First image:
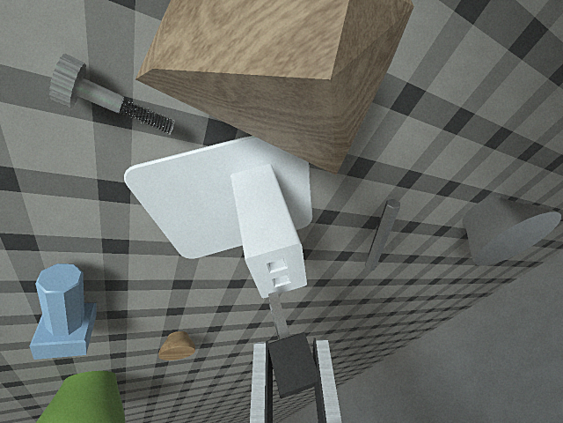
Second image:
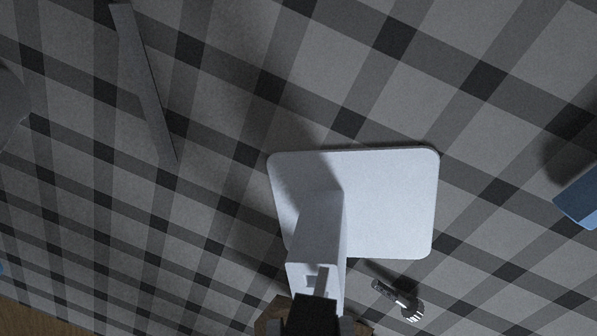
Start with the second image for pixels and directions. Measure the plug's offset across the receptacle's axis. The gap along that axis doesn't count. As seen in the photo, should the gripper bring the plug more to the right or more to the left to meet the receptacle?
It should bring it more to the left.

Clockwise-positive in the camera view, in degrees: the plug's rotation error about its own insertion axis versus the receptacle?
6.2°

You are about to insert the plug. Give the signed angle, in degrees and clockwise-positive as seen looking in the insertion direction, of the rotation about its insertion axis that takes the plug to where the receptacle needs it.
-6.2°

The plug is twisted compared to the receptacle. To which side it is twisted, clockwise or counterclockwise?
Clockwise

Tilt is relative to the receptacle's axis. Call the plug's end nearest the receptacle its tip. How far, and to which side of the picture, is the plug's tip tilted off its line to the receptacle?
3.2° to the right

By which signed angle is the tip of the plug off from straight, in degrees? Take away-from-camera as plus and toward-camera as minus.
+6.2°

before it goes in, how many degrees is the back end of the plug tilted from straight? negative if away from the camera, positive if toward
+6.2°

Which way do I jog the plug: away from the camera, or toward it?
away

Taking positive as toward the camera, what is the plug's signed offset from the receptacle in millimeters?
+12 mm

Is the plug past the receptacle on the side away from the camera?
No
